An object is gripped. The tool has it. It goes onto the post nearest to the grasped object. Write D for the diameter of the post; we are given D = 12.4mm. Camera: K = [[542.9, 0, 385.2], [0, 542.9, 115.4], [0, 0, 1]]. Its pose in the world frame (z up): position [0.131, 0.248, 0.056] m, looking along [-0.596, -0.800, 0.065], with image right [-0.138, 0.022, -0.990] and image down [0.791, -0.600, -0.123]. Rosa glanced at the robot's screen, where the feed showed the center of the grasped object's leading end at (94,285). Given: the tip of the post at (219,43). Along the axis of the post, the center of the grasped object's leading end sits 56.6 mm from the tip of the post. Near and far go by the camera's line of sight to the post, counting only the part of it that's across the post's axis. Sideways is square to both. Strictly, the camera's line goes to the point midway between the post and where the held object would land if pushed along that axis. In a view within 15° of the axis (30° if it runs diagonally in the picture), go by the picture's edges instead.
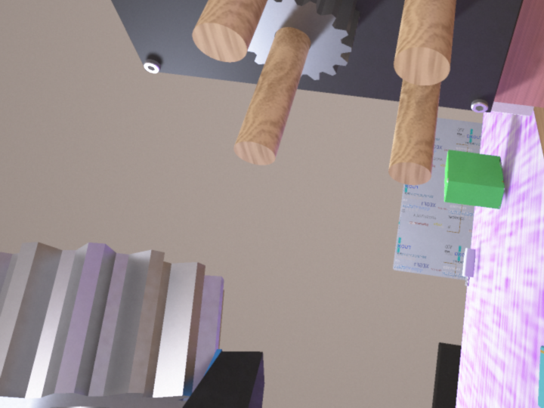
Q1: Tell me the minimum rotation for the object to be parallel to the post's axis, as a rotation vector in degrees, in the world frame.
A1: [0, -12, 4]
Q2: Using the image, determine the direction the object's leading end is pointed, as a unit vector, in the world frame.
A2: [-0.97, 0.07, 0.21]
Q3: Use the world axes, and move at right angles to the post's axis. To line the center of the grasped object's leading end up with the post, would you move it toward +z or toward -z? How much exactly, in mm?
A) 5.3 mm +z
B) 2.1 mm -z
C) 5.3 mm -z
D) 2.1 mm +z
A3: B
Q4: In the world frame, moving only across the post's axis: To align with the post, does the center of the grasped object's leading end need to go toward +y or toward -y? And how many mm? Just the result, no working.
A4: -y, 0.9 mm
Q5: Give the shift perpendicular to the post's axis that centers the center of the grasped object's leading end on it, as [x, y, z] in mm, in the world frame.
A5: [0.0, -0.9, -2.1]
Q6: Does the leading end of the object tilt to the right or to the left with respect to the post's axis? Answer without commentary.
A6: left
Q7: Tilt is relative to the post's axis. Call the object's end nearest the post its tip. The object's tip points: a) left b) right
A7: a
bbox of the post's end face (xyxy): [192, 22, 246, 62]
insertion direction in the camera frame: [0.14, -0.79, 0.60]
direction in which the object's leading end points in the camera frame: [-0.07, -0.84, 0.54]
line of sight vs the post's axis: 51°
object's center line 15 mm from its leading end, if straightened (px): (47,386)
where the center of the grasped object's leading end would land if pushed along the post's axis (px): (209,39)
